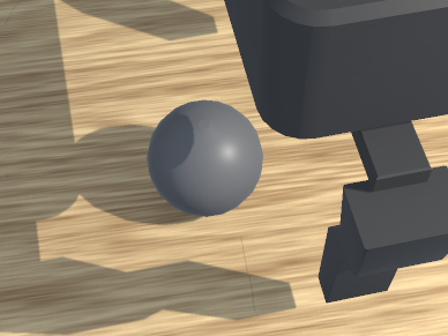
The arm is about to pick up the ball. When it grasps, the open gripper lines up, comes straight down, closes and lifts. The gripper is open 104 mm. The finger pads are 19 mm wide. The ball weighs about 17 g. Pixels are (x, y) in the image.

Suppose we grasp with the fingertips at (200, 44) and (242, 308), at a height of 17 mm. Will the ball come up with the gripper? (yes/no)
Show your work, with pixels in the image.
Way in: clear.
The fingers overlap it by 21 mm from their tips.
Width at the pads: 37 mm
Once gripped, the pads press on it head-on.
Weight: about 17 g
Center of mass: (205, 158), 5 mm horizontally from the middle of where it's gripped
The pads can hold that.
Answer: yes
